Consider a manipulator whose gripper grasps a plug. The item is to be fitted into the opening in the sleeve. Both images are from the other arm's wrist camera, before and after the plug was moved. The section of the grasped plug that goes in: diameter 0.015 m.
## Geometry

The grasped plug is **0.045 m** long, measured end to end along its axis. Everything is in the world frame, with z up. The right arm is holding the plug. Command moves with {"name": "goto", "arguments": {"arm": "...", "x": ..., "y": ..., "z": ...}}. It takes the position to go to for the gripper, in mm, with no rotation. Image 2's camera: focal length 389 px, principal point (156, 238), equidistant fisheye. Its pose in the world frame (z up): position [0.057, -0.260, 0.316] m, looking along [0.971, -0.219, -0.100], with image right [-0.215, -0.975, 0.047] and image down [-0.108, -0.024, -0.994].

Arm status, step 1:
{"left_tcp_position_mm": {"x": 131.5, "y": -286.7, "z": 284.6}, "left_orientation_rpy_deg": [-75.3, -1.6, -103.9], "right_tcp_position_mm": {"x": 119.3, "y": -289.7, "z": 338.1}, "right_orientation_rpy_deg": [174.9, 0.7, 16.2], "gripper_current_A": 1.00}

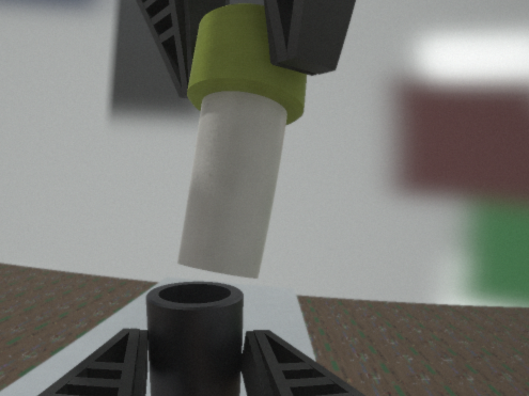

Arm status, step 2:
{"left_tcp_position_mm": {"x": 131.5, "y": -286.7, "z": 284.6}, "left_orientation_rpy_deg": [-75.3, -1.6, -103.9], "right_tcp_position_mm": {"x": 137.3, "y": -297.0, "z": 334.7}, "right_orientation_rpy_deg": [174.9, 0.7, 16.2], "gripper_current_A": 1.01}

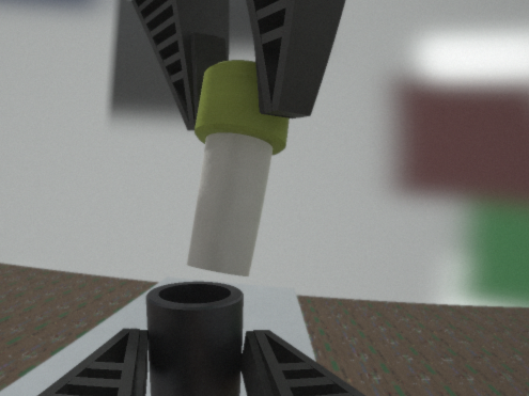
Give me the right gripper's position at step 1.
{"x": 119.3, "y": -289.7, "z": 338.1}

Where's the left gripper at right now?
{"x": 131.5, "y": -286.7, "z": 284.6}

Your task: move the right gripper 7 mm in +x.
{"name": "goto", "arguments": {"arm": "right", "x": 144.3, "y": -297.0, "z": 334.7}}

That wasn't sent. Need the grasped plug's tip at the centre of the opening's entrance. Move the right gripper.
{"name": "goto", "arguments": {"arm": "right", "x": 135.0, "y": -291.2, "z": 330.3}}
